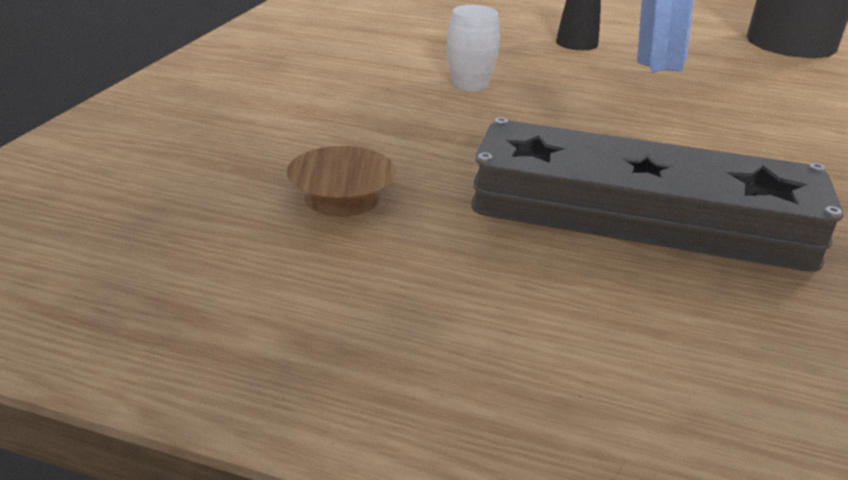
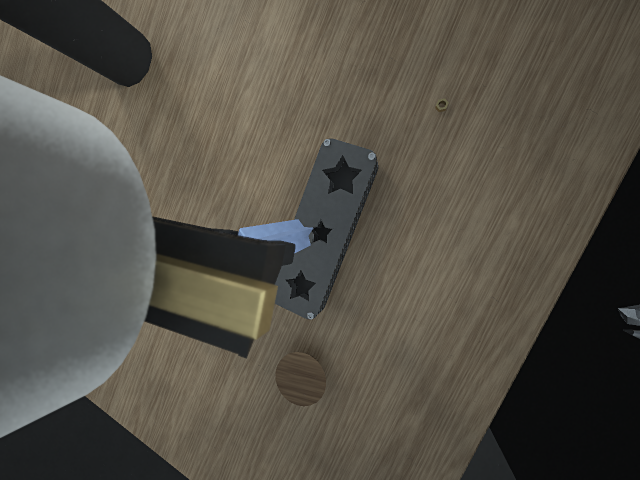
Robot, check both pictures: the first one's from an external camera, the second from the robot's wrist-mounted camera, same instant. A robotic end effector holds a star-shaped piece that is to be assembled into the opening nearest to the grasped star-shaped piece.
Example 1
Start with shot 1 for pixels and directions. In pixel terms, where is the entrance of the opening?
(647, 165)
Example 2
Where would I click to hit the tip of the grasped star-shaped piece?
(663, 65)
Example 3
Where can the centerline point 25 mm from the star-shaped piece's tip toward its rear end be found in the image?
(668, 10)
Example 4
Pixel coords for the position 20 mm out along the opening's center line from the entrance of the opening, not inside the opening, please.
(656, 127)
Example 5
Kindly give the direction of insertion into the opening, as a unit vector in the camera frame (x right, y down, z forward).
[-0.04, 0.83, 0.55]
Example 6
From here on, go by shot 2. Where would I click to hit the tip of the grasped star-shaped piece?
(300, 234)
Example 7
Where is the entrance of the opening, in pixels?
(320, 232)
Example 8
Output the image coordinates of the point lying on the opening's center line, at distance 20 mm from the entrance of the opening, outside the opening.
(314, 232)
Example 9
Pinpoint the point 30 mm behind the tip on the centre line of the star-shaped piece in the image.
(285, 239)
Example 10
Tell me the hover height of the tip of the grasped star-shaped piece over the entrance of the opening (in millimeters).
50 mm
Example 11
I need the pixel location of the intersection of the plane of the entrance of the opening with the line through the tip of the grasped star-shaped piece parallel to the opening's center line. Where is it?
(318, 235)
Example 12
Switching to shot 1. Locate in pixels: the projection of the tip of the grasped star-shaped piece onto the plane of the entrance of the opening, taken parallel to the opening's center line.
(641, 163)
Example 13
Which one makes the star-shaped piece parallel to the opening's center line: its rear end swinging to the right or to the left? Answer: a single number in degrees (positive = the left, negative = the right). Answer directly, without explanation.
-6.6
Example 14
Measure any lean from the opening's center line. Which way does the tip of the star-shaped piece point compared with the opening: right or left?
Right
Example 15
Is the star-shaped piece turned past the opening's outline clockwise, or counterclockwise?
counterclockwise
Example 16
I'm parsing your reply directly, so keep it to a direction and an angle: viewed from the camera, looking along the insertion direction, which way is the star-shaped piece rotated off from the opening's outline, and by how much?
counterclockwise 9.9°
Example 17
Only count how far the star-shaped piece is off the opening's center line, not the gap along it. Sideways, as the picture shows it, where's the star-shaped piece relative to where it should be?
Too far left
